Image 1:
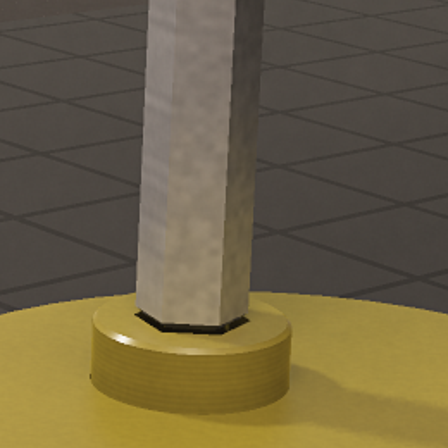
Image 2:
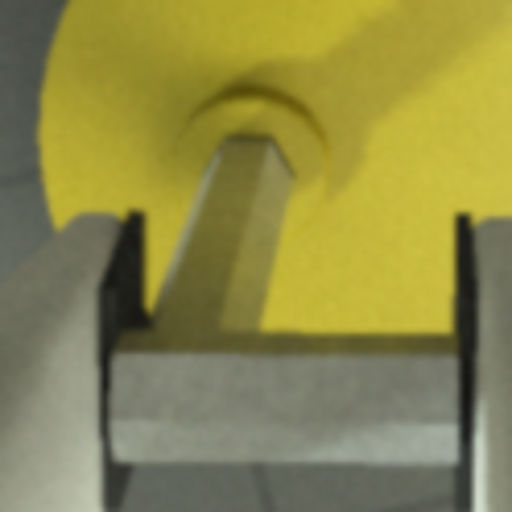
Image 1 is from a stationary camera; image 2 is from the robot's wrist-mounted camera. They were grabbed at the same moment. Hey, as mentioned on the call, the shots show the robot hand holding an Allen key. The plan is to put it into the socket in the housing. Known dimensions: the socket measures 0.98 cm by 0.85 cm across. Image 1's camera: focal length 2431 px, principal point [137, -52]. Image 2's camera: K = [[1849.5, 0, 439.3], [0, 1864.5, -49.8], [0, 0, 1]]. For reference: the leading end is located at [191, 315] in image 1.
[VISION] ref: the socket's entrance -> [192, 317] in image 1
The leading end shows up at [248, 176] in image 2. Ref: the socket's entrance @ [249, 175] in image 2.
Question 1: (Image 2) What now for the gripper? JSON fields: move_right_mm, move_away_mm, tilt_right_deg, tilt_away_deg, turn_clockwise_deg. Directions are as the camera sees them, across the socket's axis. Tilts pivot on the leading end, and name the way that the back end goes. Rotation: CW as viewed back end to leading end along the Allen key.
{"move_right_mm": 0.0, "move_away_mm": -0.1, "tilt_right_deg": 0, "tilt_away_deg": 0, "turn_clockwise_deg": 0}
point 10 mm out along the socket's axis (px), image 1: [197, 201]
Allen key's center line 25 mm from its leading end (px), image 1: [205, 20]
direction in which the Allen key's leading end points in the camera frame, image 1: [-0.04, 0.99, 0.16]
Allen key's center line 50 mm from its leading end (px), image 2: [194, 354]
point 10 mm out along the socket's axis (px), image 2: [240, 203]
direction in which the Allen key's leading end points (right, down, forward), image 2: [-0.02, -0.16, 0.99]
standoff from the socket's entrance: 0.2 mm
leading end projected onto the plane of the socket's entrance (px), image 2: [248, 176]
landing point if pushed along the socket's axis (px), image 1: [191, 317]

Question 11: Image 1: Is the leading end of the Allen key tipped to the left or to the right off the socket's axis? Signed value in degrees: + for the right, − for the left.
0

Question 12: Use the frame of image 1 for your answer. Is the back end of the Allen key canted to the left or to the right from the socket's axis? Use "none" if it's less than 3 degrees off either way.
none
